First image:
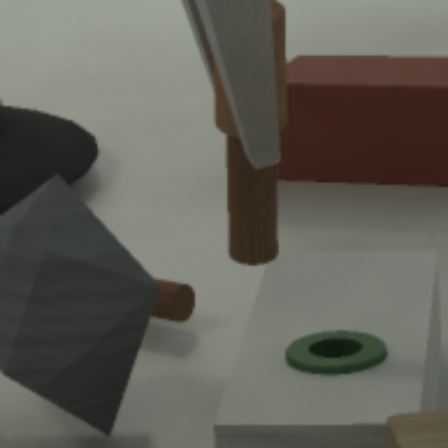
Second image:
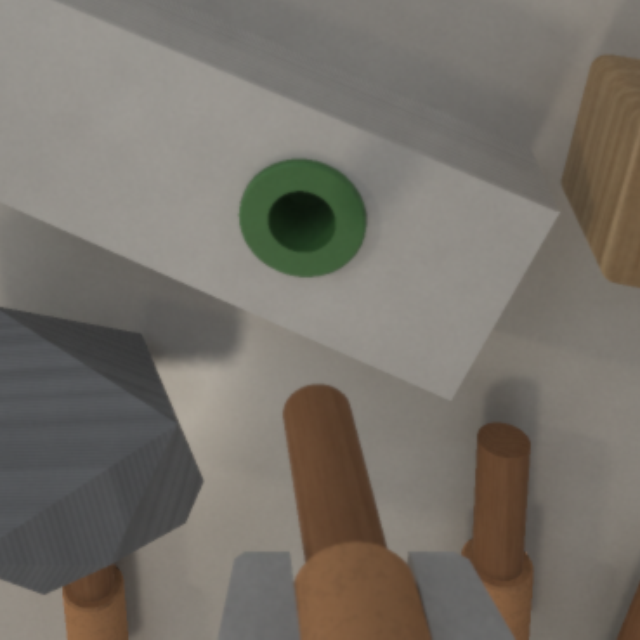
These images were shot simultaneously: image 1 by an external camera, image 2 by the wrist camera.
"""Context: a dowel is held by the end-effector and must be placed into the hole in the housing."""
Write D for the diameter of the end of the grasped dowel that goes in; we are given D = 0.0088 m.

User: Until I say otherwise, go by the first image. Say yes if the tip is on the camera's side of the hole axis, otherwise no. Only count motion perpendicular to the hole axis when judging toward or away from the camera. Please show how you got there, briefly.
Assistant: The first image: tip at [253, 253], hole at [335, 347]
The second image: tip at [316, 413], hole at [301, 222]
Let g be the gap along the axis, d the offset away from the first image's camera, and s the offset to the right in the first image
s ≈ -13.8 mm
In the first image it looks 17.8 mm out along the axis: 0.93 g + 0.36 d + 0.01 s = 17.8
In the second image it looks 5.2 mm across the axis (right is positive): -0.99 d + 0.15 s = 5.2
Solving: g = 22.1 mm, d = -7.3 mm
Answer: yes

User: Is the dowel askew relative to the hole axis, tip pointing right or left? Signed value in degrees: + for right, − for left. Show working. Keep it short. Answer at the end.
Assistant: Tip at [253, 253]
10 mm back along its center line: [252, 204]
If it were straight, that would be at [249, 200]
The difference has a component of 2.6 px right
At about 5.64 px/mm, that's 2.6 / 5.64 = 0.5 mm
Its rear end leans asin(0.5 / 10) = 3° that way, so its tip points left
Answer: -3

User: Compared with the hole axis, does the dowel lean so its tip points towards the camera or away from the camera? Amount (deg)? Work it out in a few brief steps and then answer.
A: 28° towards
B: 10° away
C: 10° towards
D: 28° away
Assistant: If it were straight, the dowel would be seen about 71° from end-on
It's seen about 61° from end-on
Its rear end leans 71 - 61 = 10° towards the camera, so its tip points away from the camera
Answer: B

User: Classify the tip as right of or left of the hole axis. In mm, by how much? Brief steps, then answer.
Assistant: Tip at [253, 253], hole at [335, 347]
Gap along the axis ≈ 22.1 mm
Pushed straight in, it lands at [261, 366]
Its miss has a component of 75.0 px left
Scale that way ≈ 5.46 px/mm
Offset = 75.0 / 5.46 = 13.7 mm
Answer: left, 13.7 mm
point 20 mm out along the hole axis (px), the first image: [329, 246]
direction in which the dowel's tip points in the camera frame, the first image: [0.06, 0.88, 0.48]
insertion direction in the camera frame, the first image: [0.09, 0.95, 0.31]
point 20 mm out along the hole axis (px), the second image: [291, 297]
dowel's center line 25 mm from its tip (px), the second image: [351, 581]
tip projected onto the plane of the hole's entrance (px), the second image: [324, 314]

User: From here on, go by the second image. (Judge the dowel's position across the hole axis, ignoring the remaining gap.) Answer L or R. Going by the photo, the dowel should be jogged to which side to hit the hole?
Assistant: L

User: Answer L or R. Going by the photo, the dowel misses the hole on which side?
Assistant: R
